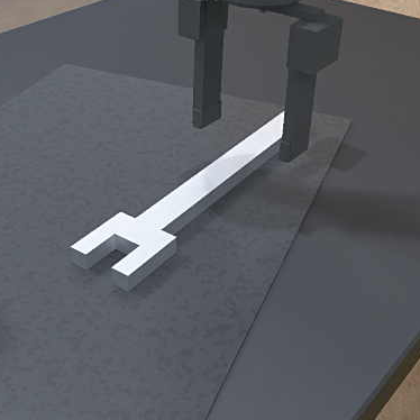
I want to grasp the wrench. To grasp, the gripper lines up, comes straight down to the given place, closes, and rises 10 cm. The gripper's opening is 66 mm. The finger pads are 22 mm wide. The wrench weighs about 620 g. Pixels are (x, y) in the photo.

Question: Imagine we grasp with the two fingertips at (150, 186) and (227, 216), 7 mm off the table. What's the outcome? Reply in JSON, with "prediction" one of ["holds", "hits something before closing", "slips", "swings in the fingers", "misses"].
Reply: {"prediction": "holds"}
